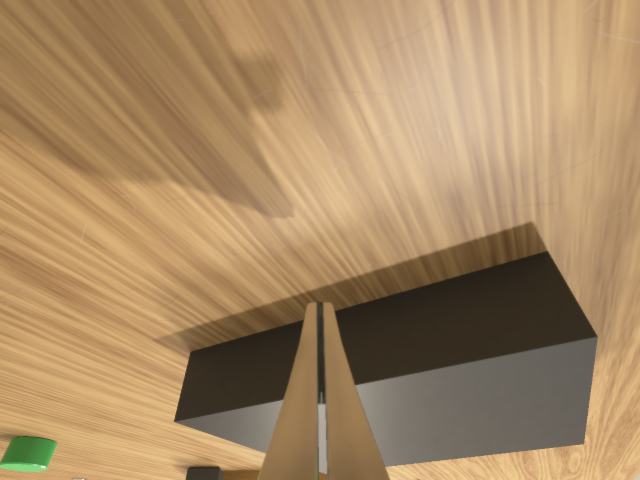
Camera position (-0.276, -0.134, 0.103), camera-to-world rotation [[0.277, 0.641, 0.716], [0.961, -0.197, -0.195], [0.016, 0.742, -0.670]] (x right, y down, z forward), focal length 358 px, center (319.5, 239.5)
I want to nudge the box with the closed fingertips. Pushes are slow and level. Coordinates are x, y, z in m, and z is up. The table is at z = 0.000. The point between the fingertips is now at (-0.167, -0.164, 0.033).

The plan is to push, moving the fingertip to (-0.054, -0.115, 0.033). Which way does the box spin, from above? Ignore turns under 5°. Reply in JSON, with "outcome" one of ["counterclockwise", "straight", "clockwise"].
{"outcome": "clockwise"}

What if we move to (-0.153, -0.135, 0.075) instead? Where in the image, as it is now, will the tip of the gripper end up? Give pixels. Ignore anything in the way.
(429, 433)

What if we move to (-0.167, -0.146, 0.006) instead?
(362, 240)

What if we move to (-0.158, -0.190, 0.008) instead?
(268, 276)

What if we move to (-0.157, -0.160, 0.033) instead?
(338, 317)

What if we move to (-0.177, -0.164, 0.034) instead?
(312, 291)

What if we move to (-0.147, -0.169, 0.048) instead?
(322, 367)

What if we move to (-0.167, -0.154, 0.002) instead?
(342, 237)
